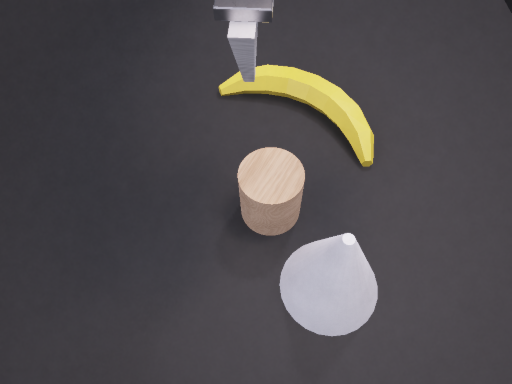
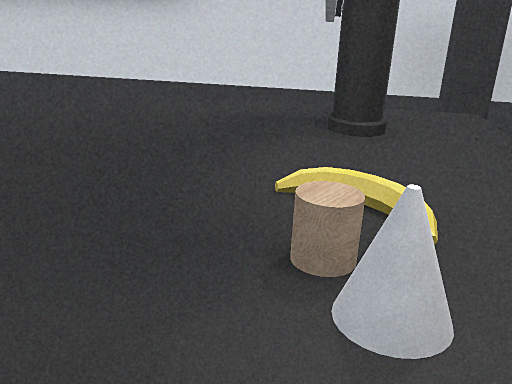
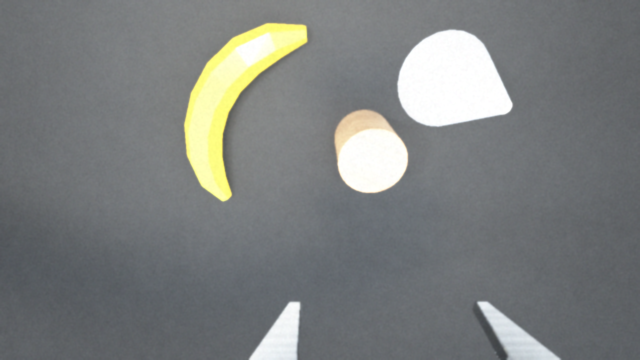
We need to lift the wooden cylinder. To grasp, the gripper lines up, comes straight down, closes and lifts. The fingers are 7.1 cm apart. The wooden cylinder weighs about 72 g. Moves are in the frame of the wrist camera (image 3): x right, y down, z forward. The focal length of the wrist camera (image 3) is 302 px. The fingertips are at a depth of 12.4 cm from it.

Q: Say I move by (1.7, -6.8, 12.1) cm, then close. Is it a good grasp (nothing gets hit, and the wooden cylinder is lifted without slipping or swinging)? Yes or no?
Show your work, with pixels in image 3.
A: Open fingertips: (331, 159) and (419, 159)
Their height above the table: 4.2 cm
Way in: clear.
The fingers overlap it by 1.5 cm from their tips.
Width at the pads: 5.1 cm
Once gripped, the pads press on it about 5° from head-on.
Weight: about 72 g
Center of mass: (367, 148), 0.4 cm horizontally from the middle of where it's gripped
The pads can hold that.
Answer: Yes

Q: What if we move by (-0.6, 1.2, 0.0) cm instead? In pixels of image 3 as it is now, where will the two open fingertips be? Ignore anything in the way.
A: (286, 335) and (458, 335)

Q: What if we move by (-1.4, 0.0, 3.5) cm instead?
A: (278, 278) and (412, 277)

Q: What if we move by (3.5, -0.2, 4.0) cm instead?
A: (370, 270) and (500, 270)

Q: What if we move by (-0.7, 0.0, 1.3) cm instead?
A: (288, 293) and (443, 293)
